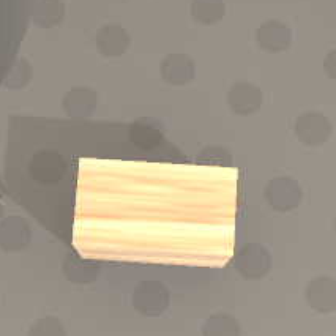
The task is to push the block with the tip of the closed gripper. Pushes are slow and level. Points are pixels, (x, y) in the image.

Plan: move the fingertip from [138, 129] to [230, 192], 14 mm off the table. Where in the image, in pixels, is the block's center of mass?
[155, 216]

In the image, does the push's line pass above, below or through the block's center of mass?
Above it

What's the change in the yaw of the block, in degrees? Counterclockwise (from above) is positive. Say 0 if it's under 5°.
-22
